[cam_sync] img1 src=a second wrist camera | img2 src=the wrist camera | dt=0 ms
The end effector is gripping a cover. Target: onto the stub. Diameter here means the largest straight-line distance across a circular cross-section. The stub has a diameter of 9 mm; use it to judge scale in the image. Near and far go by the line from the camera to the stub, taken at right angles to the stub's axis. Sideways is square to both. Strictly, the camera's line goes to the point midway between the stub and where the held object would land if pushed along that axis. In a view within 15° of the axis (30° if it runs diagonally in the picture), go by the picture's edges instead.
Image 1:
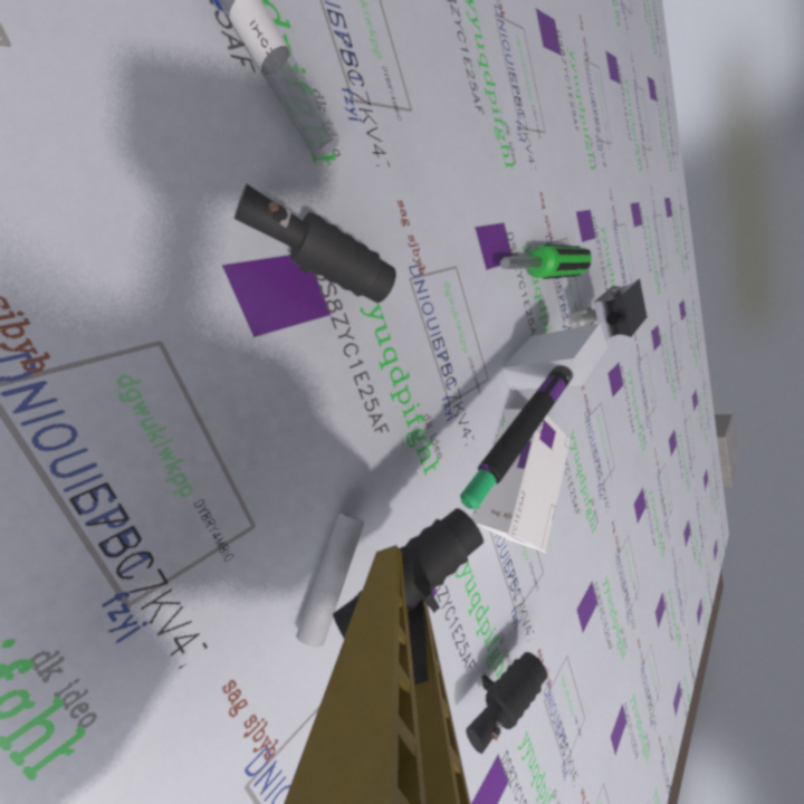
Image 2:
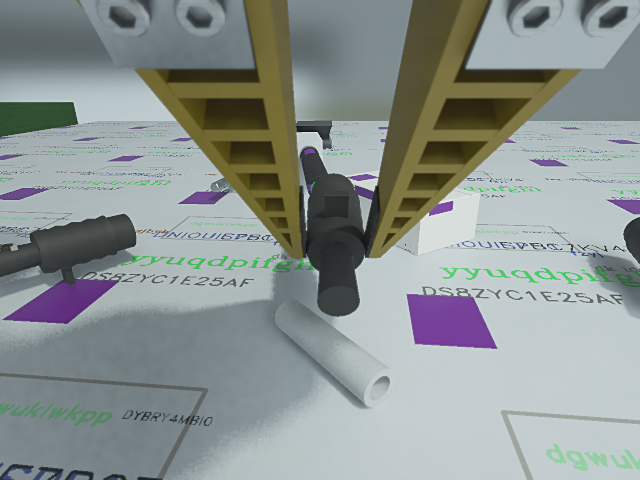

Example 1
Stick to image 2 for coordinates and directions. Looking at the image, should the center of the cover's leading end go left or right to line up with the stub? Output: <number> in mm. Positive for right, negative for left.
-4.3
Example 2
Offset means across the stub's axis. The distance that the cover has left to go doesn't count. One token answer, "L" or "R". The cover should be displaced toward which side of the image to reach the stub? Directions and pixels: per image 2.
L
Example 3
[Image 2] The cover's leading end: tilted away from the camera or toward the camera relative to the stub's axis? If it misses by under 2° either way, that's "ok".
toward
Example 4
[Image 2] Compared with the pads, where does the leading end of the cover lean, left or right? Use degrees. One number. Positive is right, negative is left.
0
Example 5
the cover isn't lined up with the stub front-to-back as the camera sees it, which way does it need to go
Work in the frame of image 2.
back, away from the camera
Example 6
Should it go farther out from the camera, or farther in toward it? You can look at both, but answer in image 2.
Farther out from the camera, 3.8 mm.
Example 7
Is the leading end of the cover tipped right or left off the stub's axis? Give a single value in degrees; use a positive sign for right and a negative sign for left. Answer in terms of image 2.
10
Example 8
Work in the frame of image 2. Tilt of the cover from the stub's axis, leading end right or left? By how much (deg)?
right, 10°
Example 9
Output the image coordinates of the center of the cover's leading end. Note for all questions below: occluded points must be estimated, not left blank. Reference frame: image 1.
(469, 525)
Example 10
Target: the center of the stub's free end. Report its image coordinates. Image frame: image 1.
(466, 504)
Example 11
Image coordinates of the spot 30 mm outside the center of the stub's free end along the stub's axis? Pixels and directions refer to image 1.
(423, 563)
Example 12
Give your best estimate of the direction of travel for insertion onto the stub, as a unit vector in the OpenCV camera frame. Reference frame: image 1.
[0.64, -0.57, 0.52]
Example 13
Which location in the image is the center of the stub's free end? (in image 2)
(324, 199)
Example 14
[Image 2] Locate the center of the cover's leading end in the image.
(333, 192)
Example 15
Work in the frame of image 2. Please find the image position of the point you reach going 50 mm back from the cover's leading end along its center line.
(337, 280)
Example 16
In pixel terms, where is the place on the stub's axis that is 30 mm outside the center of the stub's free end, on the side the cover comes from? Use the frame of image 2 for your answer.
(332, 224)
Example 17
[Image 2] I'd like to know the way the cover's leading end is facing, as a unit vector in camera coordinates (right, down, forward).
[0.00, -0.60, 0.80]
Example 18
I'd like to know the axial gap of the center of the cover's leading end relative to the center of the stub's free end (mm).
7.3 mm
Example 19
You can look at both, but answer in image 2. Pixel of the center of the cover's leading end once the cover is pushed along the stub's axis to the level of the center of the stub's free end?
(330, 187)
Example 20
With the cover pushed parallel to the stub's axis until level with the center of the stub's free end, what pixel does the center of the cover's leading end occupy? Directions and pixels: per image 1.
(478, 511)
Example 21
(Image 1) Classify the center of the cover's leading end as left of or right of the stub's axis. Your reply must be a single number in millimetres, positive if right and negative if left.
5.5
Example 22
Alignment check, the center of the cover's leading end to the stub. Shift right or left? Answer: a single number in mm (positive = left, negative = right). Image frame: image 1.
5.5
